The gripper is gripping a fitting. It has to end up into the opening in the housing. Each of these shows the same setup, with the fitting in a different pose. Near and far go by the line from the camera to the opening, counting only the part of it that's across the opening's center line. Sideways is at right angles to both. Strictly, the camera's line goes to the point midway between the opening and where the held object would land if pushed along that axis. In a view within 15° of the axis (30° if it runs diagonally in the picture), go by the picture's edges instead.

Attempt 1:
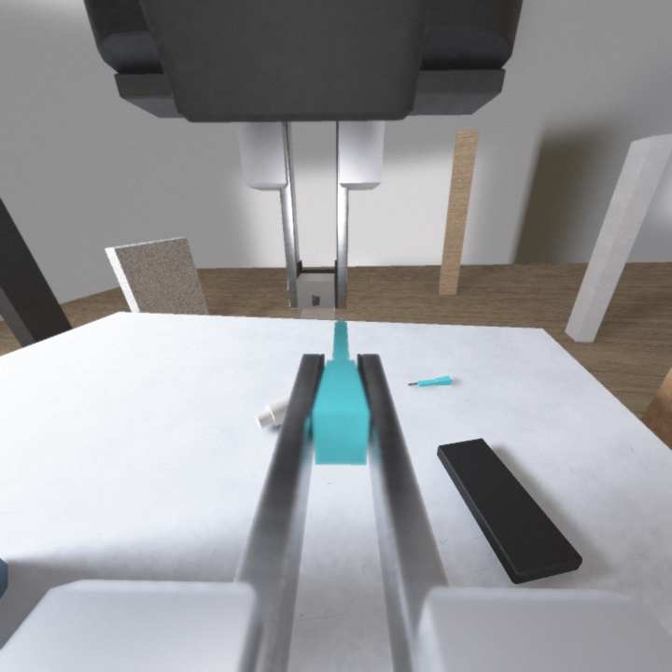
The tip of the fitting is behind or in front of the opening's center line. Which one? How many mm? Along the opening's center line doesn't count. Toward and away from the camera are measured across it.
behind, 3.7 mm
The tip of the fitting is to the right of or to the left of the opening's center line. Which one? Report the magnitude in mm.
right, 10.3 mm

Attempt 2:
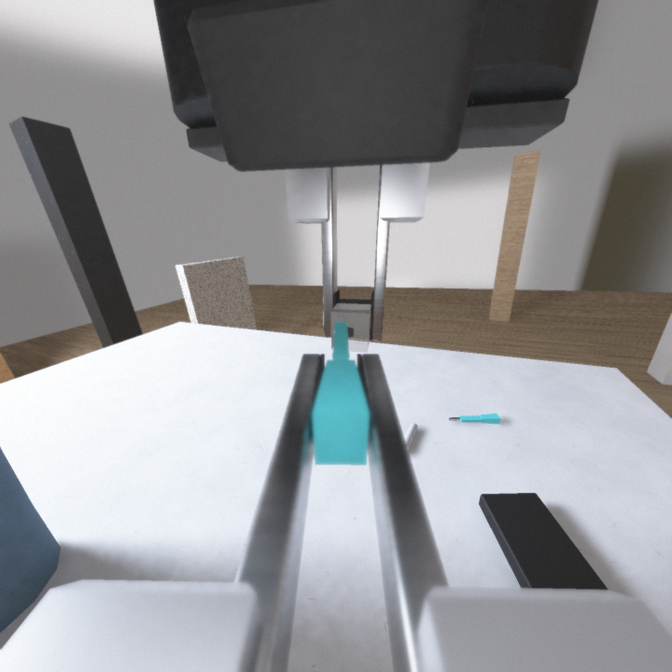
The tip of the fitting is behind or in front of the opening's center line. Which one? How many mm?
in front, 3.9 mm
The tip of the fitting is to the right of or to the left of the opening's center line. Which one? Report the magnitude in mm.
left, 4.8 mm
